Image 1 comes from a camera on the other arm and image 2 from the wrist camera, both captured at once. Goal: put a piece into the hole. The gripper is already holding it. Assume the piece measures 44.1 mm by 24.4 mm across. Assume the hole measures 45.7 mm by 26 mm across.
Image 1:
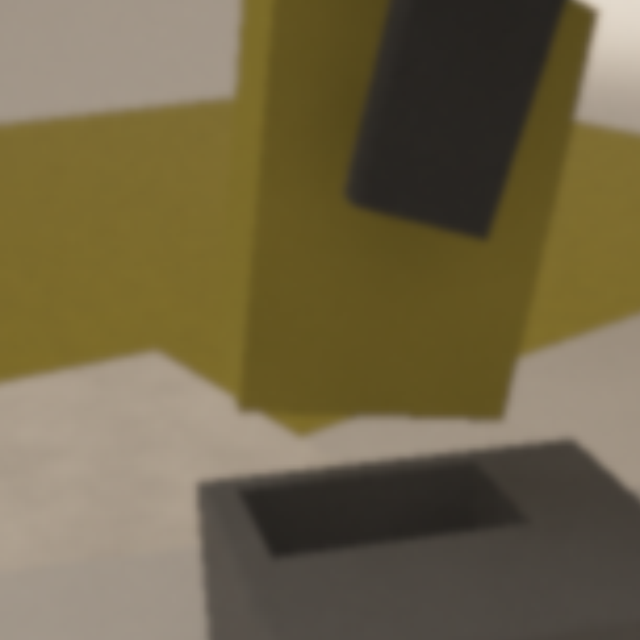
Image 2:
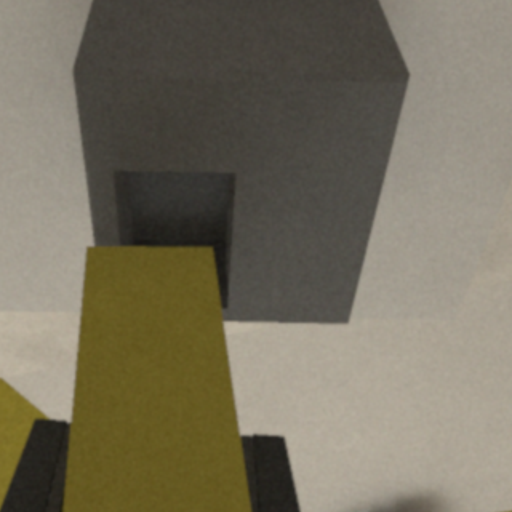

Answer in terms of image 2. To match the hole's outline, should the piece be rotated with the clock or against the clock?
against

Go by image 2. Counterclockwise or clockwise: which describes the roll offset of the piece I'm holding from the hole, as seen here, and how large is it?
Clockwise, 4°.

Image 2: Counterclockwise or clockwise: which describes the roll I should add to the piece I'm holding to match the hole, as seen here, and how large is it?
Counterclockwise, 4°.

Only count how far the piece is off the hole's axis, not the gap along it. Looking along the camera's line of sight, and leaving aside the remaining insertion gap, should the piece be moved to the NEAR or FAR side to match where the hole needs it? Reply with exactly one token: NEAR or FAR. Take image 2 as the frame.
NEAR

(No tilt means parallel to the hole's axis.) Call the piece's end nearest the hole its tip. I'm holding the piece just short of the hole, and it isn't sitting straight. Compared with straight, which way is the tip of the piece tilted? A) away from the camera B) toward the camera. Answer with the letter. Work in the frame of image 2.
A

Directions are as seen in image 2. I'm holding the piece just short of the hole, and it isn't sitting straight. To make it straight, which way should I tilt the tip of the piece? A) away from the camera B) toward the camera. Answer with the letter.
B

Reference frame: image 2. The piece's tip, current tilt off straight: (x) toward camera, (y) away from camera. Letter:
y

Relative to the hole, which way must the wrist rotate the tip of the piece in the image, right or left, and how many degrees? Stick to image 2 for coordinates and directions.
Right, 5 degrees

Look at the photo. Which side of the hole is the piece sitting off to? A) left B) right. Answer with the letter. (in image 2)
A
